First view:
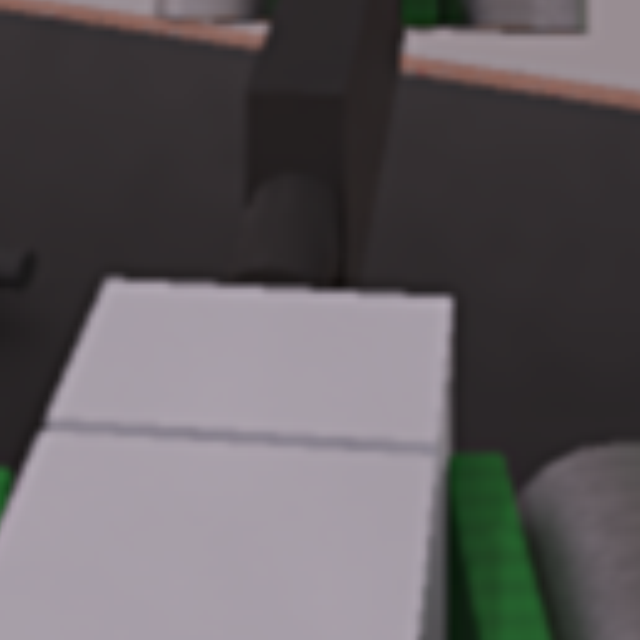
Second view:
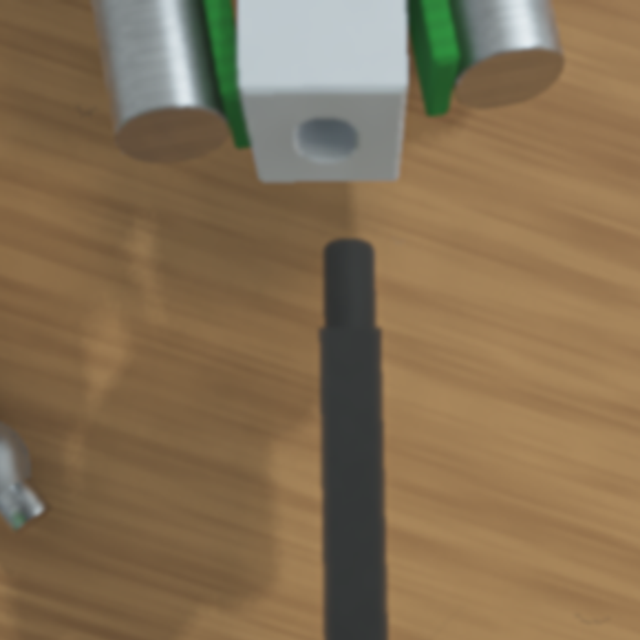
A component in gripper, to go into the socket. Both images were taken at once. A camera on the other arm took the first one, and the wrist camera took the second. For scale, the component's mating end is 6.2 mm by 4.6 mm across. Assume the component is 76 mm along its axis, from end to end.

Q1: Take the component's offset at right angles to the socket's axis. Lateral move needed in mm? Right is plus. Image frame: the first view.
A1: 1.8 mm
